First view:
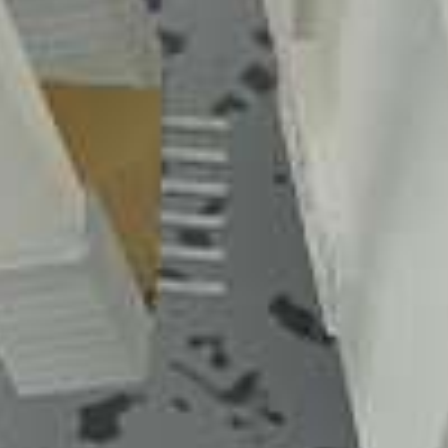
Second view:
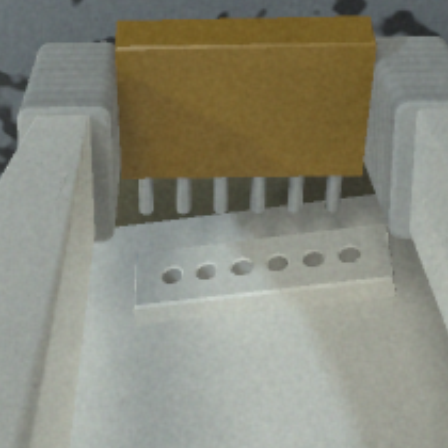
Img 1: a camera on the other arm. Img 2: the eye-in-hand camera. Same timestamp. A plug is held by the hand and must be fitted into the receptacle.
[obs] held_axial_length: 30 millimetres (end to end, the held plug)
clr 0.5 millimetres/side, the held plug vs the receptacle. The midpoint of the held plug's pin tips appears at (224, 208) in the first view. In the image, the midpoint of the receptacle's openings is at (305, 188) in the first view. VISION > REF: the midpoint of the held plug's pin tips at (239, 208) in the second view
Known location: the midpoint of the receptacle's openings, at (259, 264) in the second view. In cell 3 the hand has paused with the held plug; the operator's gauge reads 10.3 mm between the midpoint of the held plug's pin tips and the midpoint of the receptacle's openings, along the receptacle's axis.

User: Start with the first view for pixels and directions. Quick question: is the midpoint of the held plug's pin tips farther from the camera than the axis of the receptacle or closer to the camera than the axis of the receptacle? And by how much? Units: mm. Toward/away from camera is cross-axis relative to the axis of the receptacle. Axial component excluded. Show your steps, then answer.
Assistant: The first view: leading end at (224, 208), receptacle at (305, 188)
The second view: leading end at (239, 208), receptacle at (259, 264)
Let g be the gap along the axis, d the offset away from the first view's camera, and s the offset downward in the first view
s ≈ 1.5 mm
In the first view it looks 10.1 mm out along the axis: 0.98 g + 0.2 d = 10.1
In the second view it looks -1.0 mm across the axis (right is positive): 0.69 d - 0.72 s = -1.0
Solving: g = 10.3 mm, d = 0.1 mm
Final answer: 0.1 mm farther

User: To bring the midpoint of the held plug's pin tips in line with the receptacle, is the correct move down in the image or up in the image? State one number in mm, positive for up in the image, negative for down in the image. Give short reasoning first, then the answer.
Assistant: Leading end at (224, 208), receptacle at (305, 188)
Gap along the axis ≈ 10.3 mm
Pushed straight in, it lands at (306, 200)
Its miss has a component of 12.2 px down in the image
Scale that way ≈ 8.19 px/mm
Offset = 12.2 / 8.19 = 1.5 mm
Final answer: 1.5

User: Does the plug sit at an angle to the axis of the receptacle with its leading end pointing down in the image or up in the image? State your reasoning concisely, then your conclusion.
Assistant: Leading end at (224, 208)
10 mm back along its center line: (144, 202)
If it were straight, that would be at (145, 215)
The difference has a component of 13.0 px up in the image
At about 8.23 px/mm, that's 13.0 / 8.23 = 1.6 mm
Its tail end leans asin(1.6 / 10) = 9° that way, so its leading end points down in the image
Final answer: Down

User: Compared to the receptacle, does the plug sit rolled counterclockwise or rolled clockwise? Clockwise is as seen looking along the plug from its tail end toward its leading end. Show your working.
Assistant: Across its leading end, its midline runs from (222, 296) to (227, 123)
Matched to the receptacle, that would run from (221, 298) to (227, 120)
So it's rolled about 2° counterclockwise
Final answer: Counterclockwise

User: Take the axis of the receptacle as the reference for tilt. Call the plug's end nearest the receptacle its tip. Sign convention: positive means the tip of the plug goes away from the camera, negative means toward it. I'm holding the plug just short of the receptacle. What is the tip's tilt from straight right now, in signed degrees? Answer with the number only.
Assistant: -7

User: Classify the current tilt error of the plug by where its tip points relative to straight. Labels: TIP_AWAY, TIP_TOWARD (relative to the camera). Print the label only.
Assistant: TIP_TOWARD
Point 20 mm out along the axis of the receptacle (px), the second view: (234, 159)
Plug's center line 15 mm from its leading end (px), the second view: (241, 123)
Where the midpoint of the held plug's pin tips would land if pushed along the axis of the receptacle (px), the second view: (251, 260)
